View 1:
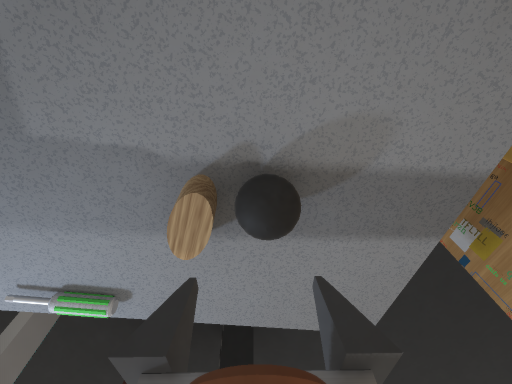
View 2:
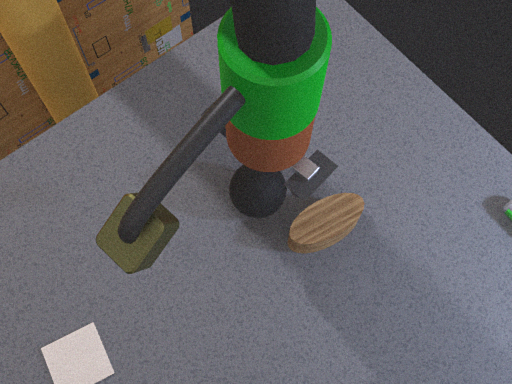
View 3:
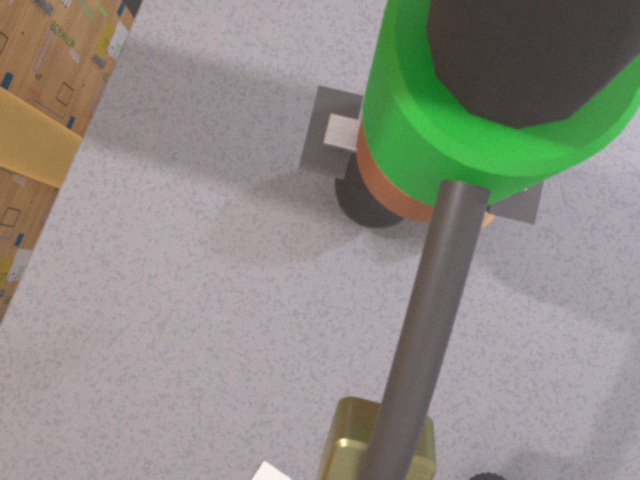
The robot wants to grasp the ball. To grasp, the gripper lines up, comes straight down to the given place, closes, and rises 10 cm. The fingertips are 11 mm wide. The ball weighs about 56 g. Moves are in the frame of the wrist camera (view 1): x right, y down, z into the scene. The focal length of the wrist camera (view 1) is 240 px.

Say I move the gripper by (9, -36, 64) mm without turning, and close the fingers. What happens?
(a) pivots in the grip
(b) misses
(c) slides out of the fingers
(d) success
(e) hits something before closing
d

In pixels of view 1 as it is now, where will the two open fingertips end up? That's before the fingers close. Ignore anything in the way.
(226, 211) and (305, 210)

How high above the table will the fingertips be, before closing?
31 mm
